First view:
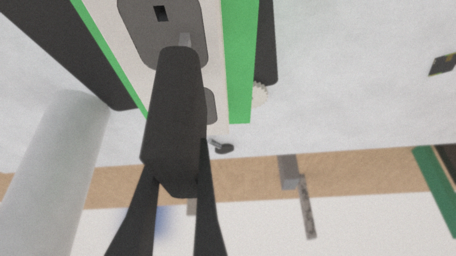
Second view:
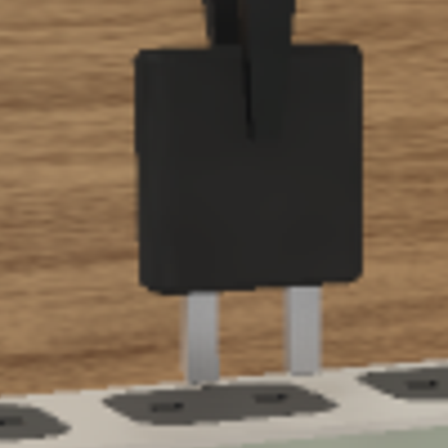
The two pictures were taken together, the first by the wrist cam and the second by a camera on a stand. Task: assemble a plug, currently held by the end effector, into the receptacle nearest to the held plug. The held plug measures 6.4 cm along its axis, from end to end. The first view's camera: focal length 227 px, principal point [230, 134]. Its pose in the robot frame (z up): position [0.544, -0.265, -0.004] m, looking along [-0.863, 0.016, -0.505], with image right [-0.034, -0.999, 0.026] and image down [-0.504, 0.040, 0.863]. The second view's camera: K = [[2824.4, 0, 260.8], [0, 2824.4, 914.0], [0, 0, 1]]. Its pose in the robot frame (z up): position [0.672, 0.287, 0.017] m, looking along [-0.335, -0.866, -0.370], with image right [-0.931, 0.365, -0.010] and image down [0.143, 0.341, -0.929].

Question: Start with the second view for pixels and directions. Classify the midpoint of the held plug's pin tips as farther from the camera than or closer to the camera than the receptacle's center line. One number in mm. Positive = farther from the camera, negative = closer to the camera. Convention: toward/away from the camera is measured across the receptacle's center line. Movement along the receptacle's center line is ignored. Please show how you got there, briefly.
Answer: The second view: leading end at [252, 378], receptacle at [219, 402]
The first view: leading end at [189, 57], receptacle at [168, 36]
Let g be the gap along the axis, d the offset away from the second view's camera, and s the offset to the right in the second view
s ≈ 6.7 mm
In the second view it looks 4.8 mm out along the axis: 0.98 g + 0.2 d = 4.8
In the first view it looks 11.7 mm across the axis (right is positive): 1.0 d + 0.05 s = 11.7
Solving: g = 2.6 mm, d = 11.4 mm
So: 11.4
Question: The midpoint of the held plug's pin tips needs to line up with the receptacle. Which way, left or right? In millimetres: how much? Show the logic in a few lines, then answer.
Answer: Leading end at [252, 378], receptacle at [219, 402]
Gap along the axis ≈ 2.6 mm
Pushed straight in, it lands at [252, 391]
Its miss has a component of 33.2 px right
Scale that way ≈ 4.99 px/mm
Offset = 33.2 / 4.99 = 6.7 mm
So: Left, 6.7 mm
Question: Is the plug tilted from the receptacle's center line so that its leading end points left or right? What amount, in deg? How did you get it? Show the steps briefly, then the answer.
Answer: Leading end at [252, 378]
30 mm back along its center line: [250, 227]
If it were straight, that would be at [250, 227]
The difference has a component of 0.0 px left
At about 5.05 px/mm, that's 0.0 / 5.05 = 0.0 mm
Its rear end leans asin(0.0 / 30) = 0° that way
So: 0°
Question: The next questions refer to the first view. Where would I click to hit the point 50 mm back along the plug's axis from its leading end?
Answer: [181, 147]
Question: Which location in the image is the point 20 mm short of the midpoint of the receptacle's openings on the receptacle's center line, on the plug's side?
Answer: [162, 67]
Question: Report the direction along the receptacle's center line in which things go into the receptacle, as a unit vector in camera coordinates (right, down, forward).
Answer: [-0.03, -0.86, 0.51]
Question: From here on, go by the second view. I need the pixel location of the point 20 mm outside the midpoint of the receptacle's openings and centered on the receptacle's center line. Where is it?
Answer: [217, 301]
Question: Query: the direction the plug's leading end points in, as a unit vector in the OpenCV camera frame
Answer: [0.01, 0.93, 0.37]
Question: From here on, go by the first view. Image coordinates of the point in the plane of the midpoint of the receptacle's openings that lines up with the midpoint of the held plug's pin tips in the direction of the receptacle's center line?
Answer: [190, 53]
